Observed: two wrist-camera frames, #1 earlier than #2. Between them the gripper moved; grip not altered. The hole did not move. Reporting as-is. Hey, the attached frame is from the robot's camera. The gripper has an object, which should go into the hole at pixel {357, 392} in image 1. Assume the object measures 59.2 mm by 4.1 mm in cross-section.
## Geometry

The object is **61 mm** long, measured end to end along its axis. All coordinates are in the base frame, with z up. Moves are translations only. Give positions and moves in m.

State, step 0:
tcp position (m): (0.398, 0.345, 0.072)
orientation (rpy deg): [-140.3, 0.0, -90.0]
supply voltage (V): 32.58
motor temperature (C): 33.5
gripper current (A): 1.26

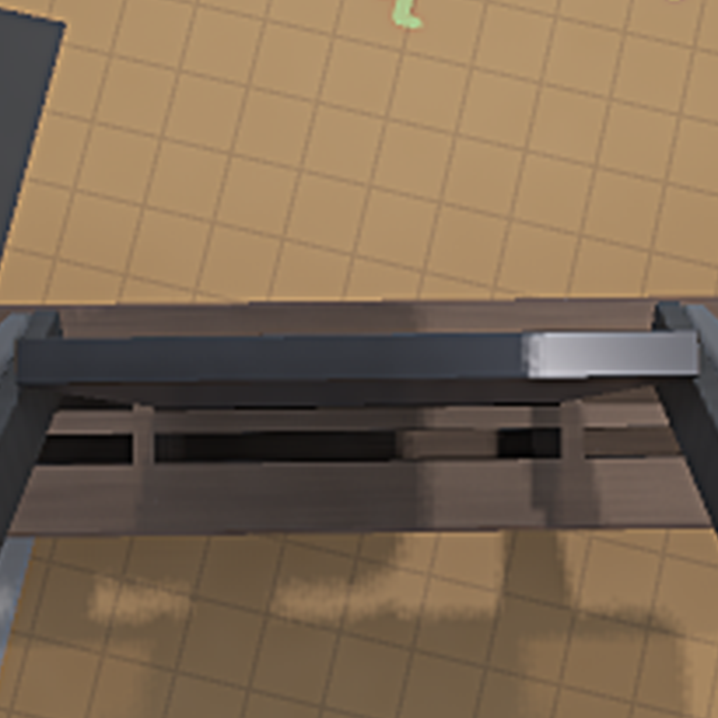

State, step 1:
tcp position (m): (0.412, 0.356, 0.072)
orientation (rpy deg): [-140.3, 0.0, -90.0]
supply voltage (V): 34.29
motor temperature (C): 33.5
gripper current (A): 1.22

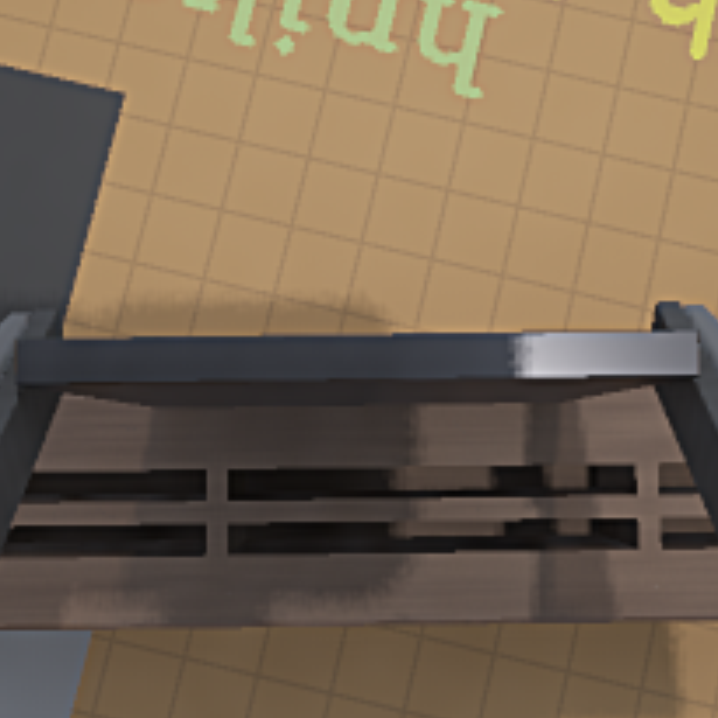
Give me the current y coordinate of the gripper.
0.356
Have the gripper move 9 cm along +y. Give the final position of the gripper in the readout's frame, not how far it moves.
(0.412, 0.446, 0.072)
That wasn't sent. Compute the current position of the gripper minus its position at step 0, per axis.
(0.014, 0.011, 0.000)
